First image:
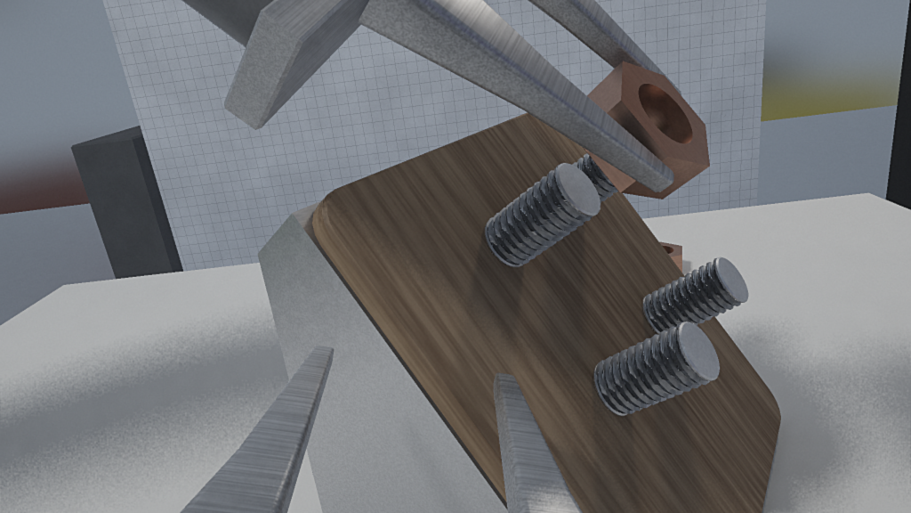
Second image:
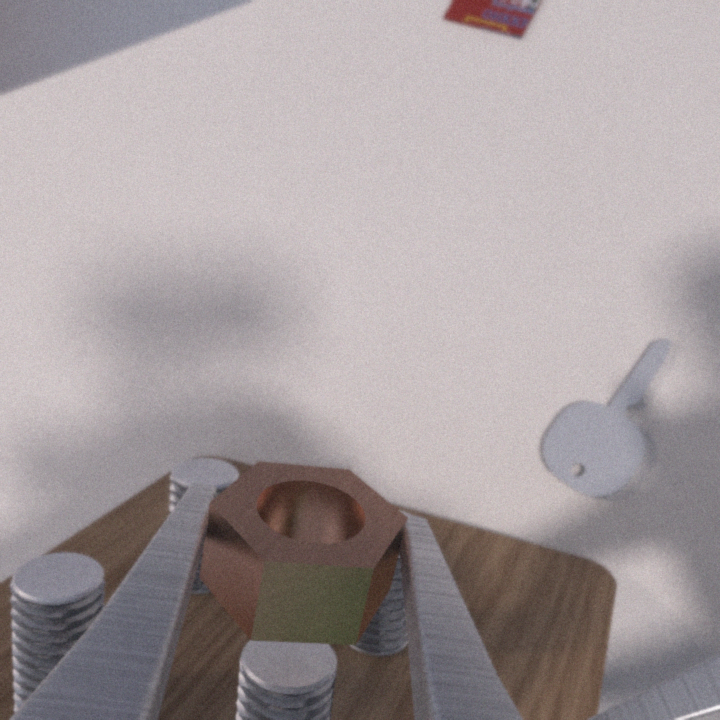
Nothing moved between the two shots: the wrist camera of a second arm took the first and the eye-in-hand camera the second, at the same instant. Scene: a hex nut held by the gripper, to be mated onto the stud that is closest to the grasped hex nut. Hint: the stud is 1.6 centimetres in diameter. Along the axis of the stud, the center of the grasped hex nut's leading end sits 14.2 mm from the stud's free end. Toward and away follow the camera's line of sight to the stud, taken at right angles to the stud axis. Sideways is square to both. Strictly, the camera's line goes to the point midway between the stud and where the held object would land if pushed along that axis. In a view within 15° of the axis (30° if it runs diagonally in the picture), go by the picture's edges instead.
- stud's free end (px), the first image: (580, 187)
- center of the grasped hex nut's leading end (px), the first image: (620, 150)
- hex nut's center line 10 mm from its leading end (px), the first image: (653, 123)
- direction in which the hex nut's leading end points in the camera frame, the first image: [-0.53, 0.47, 0.71]
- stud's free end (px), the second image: (289, 656)
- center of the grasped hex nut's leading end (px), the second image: (296, 584)
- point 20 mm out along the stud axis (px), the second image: (300, 546)
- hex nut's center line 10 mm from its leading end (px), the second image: (307, 530)
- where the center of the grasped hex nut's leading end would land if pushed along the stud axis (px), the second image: (289, 662)
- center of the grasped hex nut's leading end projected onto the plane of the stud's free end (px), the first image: (575, 184)
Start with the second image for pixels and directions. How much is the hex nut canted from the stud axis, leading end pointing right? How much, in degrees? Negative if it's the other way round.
-4
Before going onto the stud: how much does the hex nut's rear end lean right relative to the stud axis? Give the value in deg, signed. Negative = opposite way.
+4
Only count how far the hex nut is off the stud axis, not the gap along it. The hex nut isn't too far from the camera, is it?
No, it isn't.
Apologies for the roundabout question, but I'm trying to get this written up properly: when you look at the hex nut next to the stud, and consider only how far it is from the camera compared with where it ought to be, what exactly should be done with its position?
Move it farther from the camera
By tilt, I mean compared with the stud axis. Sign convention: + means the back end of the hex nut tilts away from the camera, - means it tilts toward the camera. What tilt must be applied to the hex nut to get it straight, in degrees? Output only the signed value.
+5
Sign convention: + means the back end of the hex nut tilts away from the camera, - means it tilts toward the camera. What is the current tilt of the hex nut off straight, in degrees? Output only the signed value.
-5
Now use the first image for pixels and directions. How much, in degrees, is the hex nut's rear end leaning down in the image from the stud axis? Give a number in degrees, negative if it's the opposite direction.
-3
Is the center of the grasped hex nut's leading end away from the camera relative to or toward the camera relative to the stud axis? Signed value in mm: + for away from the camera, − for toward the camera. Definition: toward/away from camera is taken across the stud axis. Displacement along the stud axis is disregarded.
-0.6
